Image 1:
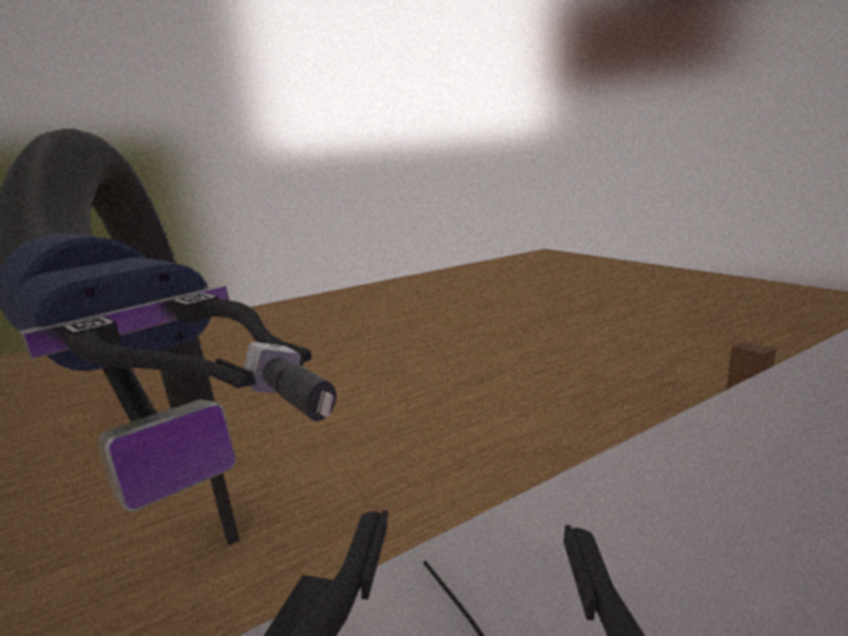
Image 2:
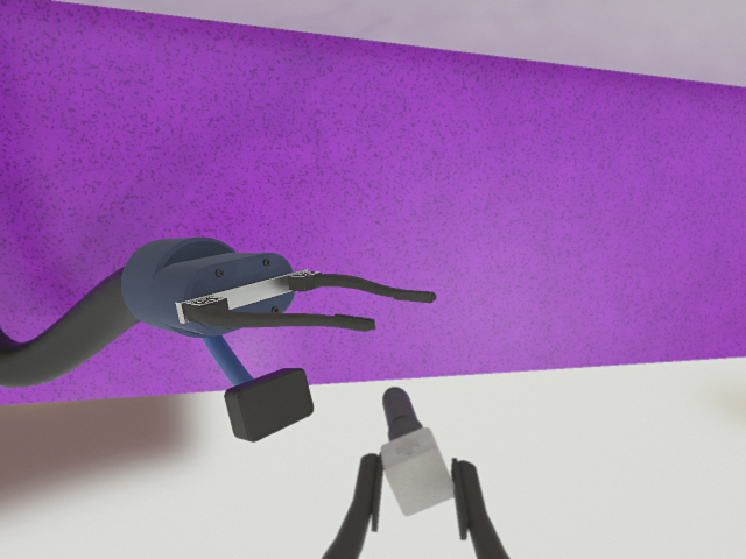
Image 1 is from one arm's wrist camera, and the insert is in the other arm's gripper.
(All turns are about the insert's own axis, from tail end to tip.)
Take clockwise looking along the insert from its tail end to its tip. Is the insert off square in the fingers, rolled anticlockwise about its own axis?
Yes
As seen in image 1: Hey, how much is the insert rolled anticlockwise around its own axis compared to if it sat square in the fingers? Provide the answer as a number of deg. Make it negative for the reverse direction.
-23.9
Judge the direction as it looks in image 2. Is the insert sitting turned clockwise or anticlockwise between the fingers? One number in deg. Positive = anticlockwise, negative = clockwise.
23.9
